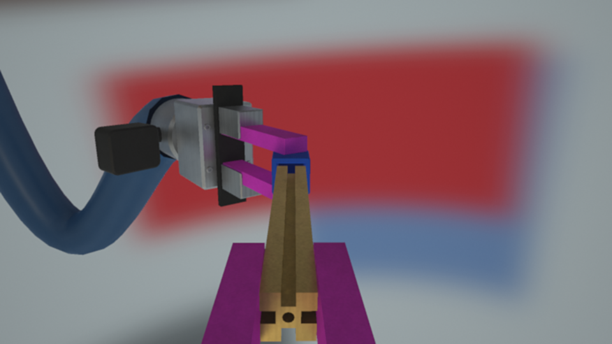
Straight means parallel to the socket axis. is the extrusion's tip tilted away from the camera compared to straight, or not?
no
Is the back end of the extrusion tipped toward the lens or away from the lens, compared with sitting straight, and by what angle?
Away from the lens, 2°
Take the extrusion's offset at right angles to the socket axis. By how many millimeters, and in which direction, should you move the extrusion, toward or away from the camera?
5.8 mm away from the camera
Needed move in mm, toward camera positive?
-5.8 mm
